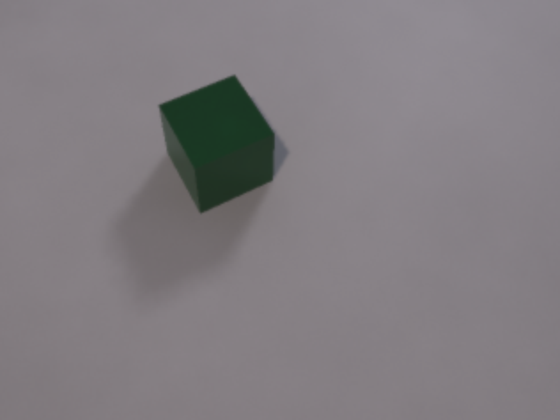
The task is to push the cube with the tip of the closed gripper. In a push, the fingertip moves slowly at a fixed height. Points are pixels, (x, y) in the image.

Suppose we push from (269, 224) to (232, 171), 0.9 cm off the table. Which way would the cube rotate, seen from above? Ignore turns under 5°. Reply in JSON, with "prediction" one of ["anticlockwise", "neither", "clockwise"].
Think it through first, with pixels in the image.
In the image, it goes mostly up.
The center of mass is at (217, 143). Projected to the push's height, it's at (218, 149).
The push's line passes through the center of mass.
Pushing up, through the center of mass, slides it with almost no turn.
Answer: {"prediction": "neither"}
